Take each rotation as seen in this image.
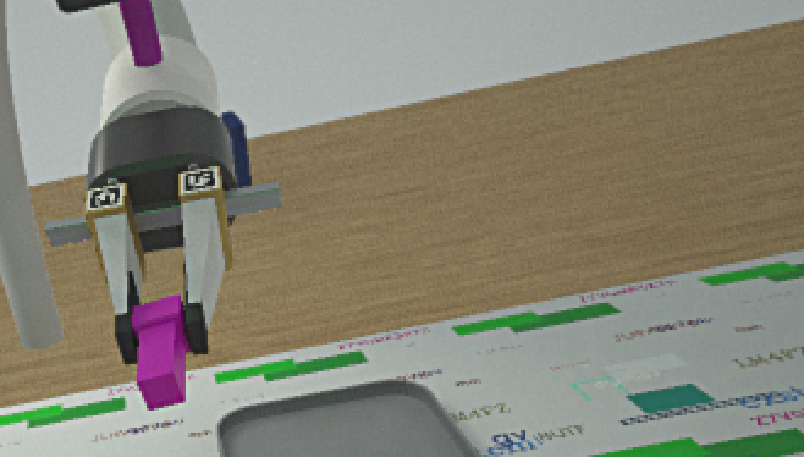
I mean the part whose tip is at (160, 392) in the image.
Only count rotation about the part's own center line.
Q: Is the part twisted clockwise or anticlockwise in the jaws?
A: anticlockwise
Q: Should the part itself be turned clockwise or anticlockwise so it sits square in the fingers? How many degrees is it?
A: clockwise, 8 degrees
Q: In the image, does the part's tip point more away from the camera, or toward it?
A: toward
